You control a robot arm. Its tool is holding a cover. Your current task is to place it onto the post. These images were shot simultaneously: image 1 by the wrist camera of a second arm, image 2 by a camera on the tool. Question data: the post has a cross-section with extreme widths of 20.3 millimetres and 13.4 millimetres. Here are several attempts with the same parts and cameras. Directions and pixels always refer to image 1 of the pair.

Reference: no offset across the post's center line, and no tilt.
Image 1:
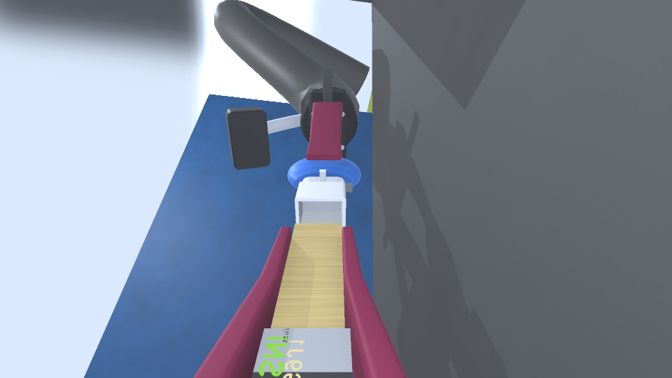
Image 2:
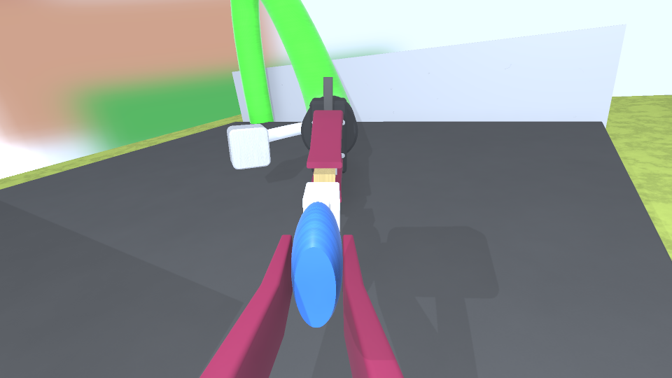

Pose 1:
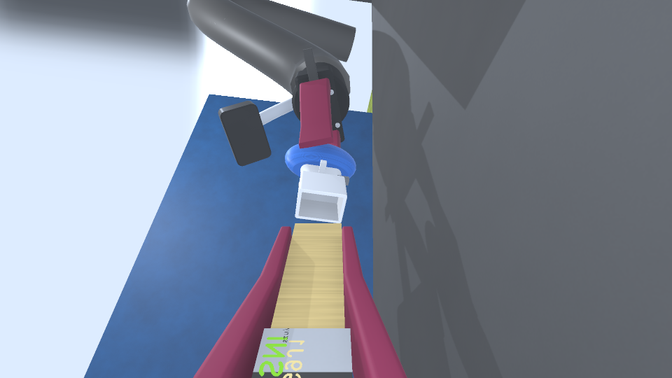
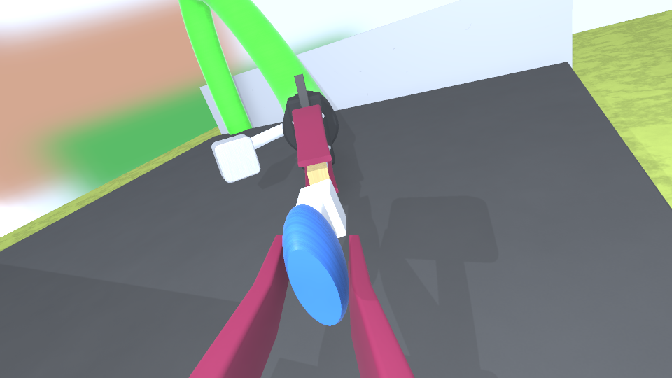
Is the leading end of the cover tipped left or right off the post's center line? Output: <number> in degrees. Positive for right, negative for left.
+3
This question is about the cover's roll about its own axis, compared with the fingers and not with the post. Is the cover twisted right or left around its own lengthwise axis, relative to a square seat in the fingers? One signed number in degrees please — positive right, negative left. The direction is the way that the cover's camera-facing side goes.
+21
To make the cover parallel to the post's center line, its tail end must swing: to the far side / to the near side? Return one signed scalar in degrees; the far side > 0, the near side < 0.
+6
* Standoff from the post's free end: 29 mm

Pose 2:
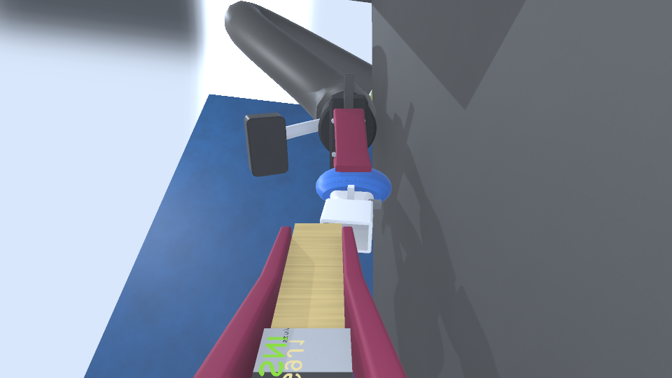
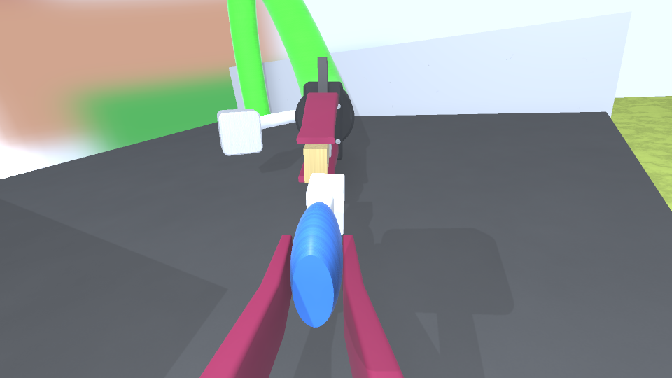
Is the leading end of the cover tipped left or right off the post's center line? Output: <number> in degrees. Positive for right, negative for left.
-7
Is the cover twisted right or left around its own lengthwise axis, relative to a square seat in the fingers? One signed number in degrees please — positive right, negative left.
0
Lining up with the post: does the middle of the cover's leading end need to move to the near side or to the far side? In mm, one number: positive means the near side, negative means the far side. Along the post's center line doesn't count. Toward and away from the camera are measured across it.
+7
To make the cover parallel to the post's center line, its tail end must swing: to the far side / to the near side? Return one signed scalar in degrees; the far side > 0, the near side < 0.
+3
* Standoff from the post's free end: 12 mm
